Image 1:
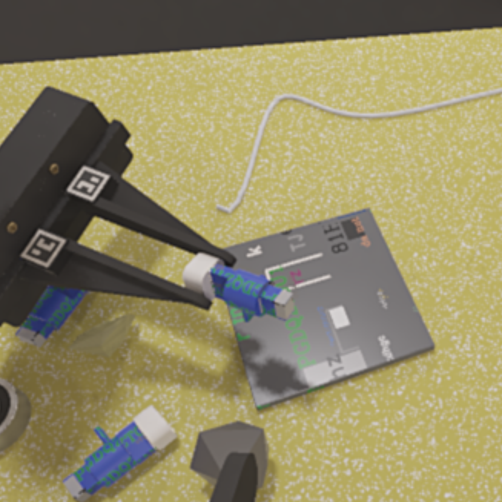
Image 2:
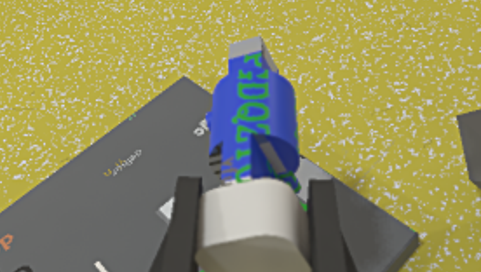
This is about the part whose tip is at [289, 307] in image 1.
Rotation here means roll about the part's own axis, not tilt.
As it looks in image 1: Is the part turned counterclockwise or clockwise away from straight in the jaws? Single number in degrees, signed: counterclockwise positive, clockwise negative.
-21.5
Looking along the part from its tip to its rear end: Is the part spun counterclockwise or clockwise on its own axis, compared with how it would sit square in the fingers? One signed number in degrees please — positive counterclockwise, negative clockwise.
-21.5
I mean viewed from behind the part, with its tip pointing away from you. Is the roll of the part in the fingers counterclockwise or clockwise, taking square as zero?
Counterclockwise
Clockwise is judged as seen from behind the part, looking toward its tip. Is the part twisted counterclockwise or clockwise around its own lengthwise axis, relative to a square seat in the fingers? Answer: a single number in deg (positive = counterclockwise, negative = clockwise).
+21.5
